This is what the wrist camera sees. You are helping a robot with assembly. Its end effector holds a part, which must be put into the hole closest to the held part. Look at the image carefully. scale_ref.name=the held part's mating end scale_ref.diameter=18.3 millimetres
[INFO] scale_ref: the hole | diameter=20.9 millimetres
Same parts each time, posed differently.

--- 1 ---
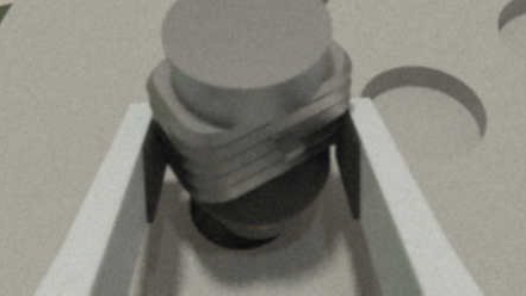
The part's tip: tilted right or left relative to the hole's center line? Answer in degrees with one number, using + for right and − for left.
2
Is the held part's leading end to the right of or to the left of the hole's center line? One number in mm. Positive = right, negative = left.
3.6
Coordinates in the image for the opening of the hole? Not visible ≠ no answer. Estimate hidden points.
(241, 203)
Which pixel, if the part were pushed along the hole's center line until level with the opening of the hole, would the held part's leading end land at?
(258, 203)
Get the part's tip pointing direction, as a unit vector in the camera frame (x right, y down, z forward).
[0.07, 0.77, 0.64]

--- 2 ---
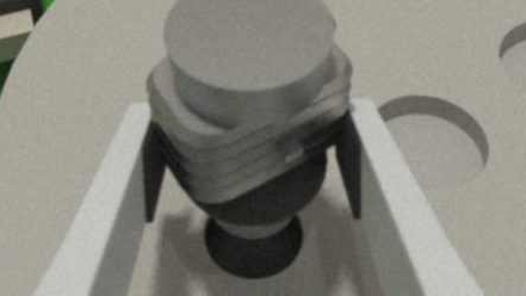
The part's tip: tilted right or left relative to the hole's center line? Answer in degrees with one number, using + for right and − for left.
0
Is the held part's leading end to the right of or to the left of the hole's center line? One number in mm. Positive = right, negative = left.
0.0
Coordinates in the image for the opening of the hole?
(253, 233)
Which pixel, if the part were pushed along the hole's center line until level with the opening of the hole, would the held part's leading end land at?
(253, 233)
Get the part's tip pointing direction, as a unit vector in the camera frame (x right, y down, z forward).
[0.03, 0.76, 0.65]
